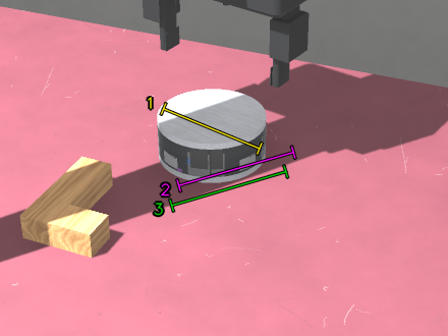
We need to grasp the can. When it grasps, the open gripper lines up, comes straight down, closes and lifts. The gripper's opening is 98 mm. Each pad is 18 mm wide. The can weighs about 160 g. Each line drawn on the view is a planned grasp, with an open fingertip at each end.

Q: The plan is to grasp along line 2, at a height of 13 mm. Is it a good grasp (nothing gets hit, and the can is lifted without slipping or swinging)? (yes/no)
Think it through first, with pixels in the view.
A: Open fingertips: (178, 185) and (293, 152)
Way in: clear.
The fingers overlap it by 22 mm from their tips.
They meet a corner or a slope.
That's too steep for friction to hold.
Answer: no
